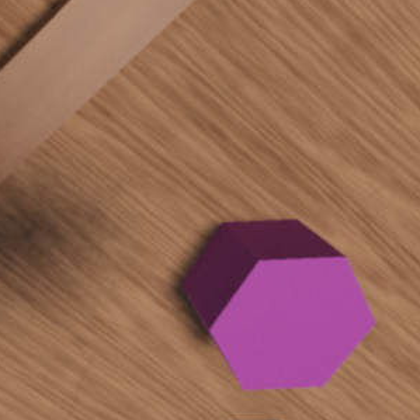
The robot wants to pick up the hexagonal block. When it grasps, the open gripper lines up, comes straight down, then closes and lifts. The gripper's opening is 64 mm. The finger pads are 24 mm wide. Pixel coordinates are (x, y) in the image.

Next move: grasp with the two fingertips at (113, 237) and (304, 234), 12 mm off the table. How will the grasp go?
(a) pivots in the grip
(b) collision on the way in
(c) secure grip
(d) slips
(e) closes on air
b
